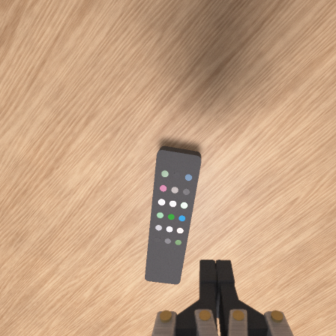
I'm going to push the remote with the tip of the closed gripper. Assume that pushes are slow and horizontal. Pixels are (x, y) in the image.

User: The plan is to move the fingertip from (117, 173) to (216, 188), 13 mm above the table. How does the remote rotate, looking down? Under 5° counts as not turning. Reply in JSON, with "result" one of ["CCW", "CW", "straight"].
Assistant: {"result": "CW"}
